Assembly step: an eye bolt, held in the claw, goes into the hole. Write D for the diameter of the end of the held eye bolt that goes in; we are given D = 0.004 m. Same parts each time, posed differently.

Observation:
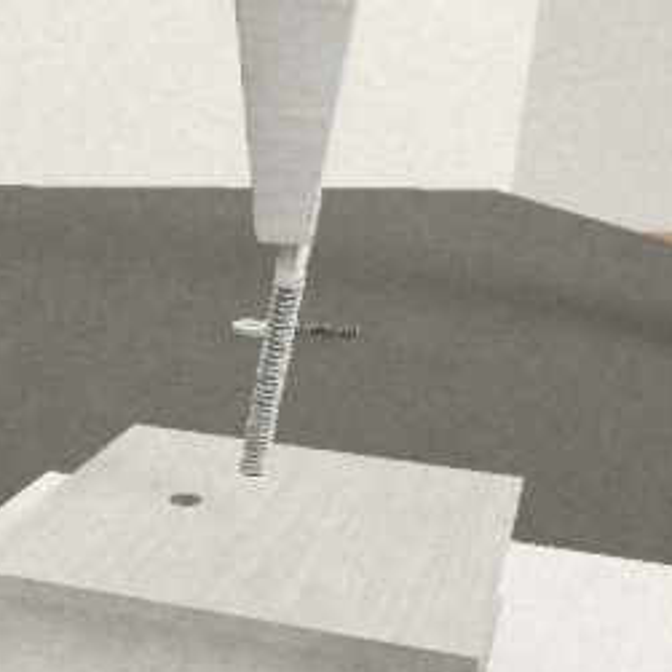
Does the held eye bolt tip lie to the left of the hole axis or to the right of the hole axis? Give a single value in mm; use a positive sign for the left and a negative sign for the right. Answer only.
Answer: -10
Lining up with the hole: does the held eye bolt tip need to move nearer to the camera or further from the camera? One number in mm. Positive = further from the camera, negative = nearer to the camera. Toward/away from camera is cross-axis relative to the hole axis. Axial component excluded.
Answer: 4
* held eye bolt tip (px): [251, 473]
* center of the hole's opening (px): [185, 499]
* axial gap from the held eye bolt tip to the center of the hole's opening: 6 mm

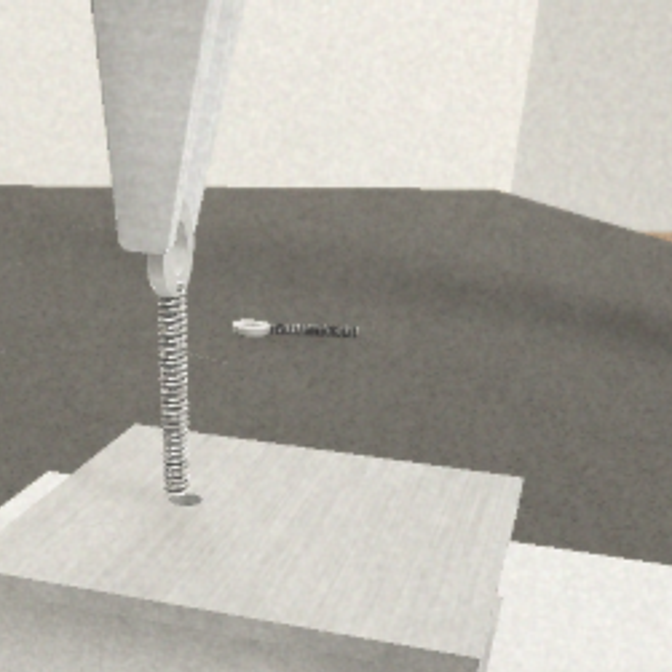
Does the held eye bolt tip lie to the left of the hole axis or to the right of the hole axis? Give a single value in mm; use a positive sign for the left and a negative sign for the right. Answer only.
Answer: 1
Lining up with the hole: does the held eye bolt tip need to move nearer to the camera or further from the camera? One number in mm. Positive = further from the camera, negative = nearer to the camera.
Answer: 2
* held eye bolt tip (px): [176, 491]
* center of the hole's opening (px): [185, 499]
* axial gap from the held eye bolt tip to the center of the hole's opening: 2 mm

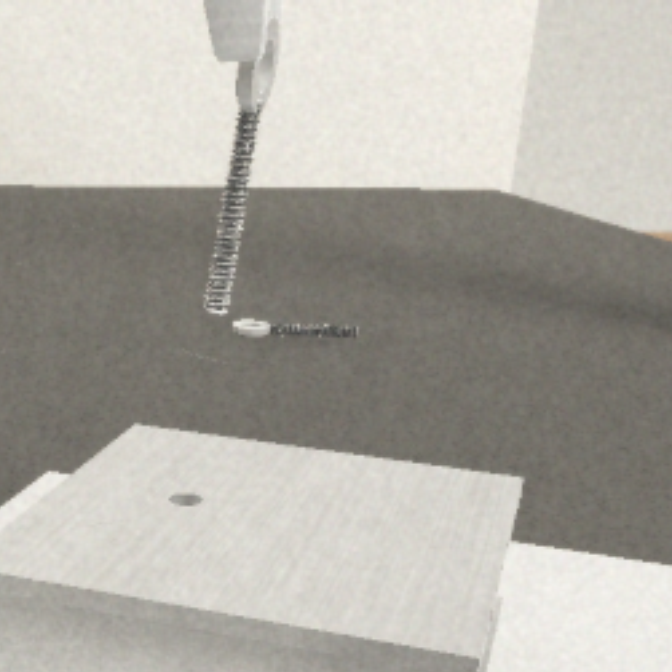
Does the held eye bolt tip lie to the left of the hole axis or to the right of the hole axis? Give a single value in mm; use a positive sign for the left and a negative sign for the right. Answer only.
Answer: -4
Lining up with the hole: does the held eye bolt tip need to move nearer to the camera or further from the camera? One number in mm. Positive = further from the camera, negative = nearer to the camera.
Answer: -20
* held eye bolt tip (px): [215, 310]
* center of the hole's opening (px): [185, 499]
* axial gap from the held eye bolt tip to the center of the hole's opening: 24 mm

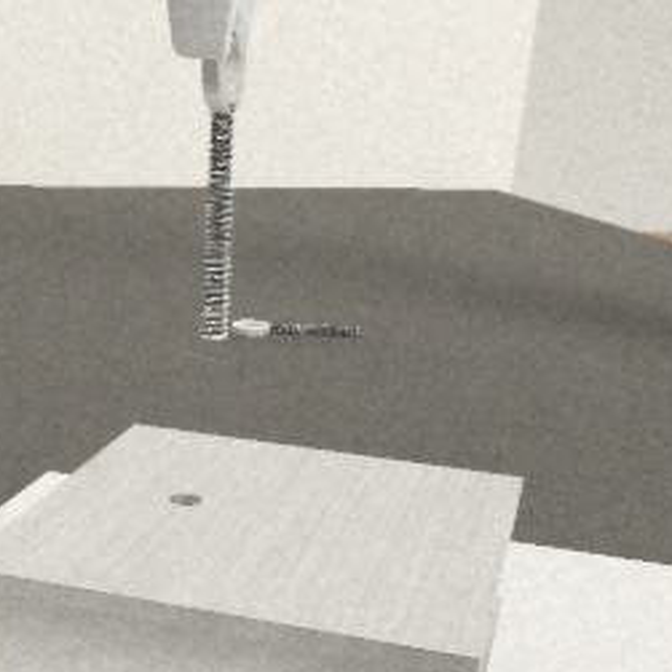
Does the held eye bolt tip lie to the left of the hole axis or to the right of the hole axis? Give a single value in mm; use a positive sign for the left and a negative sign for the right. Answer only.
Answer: -3
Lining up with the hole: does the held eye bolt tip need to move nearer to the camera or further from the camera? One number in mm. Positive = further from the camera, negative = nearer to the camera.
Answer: 0
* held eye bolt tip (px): [214, 337]
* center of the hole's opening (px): [185, 499]
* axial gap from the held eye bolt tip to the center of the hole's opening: 25 mm

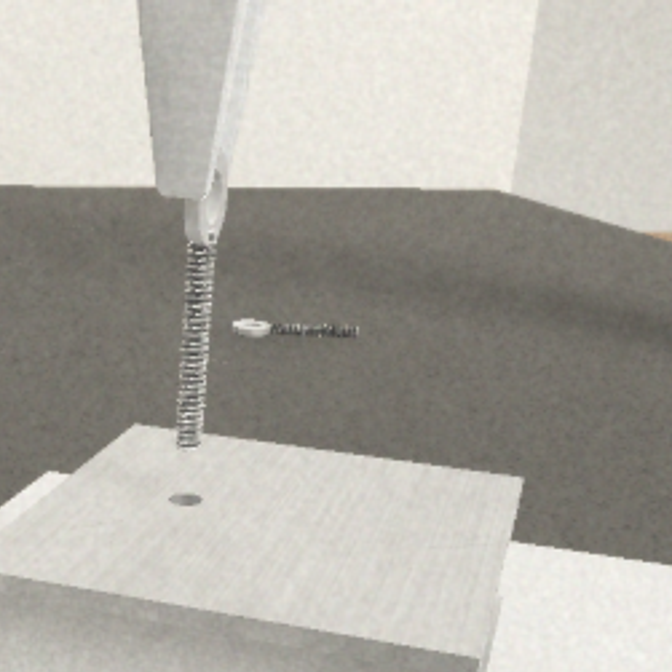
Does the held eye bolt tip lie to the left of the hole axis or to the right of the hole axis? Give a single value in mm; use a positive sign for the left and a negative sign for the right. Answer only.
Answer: 0
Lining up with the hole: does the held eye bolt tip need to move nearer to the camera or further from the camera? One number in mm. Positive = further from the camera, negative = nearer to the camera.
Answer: 0
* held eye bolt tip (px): [188, 447]
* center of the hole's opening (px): [185, 499]
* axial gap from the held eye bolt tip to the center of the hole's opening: 8 mm

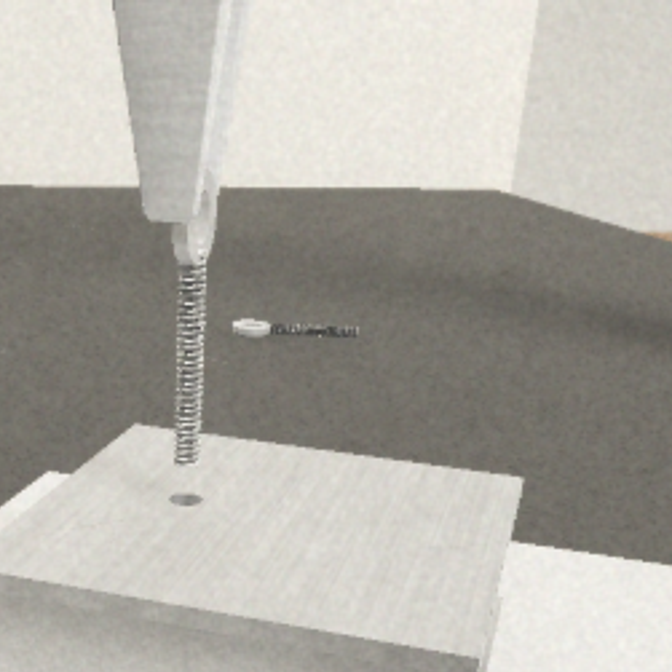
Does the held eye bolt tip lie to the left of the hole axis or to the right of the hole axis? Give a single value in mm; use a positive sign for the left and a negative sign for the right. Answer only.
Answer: 0
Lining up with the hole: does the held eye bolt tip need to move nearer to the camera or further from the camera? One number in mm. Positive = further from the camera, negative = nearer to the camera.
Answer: 0
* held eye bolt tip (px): [186, 464]
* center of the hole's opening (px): [185, 499]
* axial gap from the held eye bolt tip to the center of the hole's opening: 6 mm

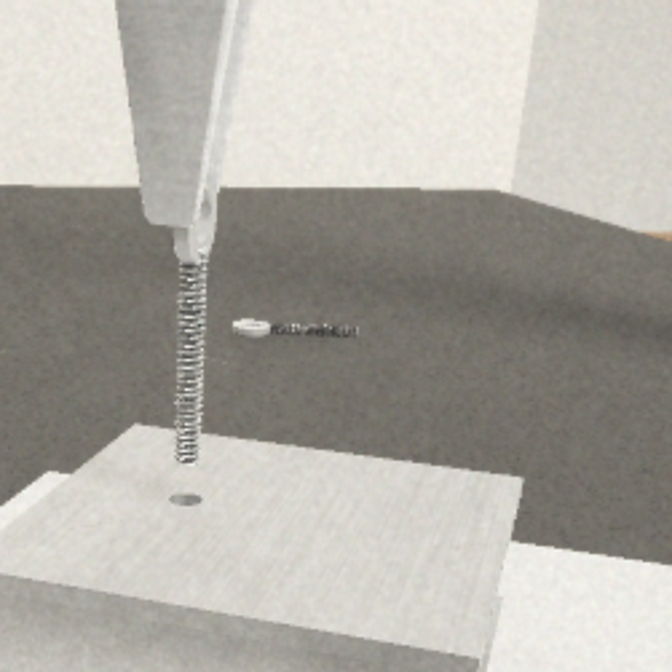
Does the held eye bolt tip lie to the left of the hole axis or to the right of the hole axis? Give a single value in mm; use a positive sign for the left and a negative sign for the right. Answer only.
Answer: 0
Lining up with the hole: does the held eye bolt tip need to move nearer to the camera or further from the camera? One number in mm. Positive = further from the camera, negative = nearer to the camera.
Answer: 0
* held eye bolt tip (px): [187, 462]
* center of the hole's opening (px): [185, 499]
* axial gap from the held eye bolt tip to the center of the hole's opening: 6 mm

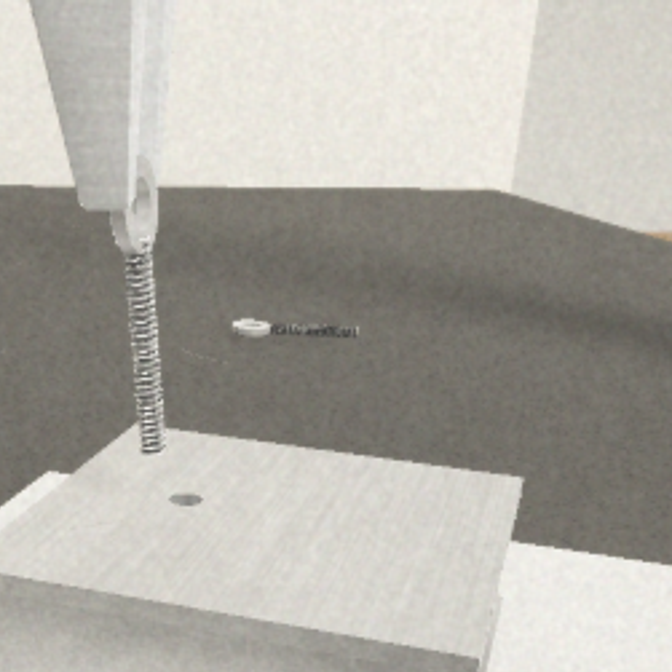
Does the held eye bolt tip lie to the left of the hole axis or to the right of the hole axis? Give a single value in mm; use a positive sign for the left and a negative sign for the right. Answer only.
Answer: 5
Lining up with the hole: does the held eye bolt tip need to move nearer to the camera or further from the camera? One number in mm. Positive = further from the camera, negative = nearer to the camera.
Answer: -1
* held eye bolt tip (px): [153, 452]
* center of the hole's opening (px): [185, 499]
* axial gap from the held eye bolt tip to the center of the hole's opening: 7 mm
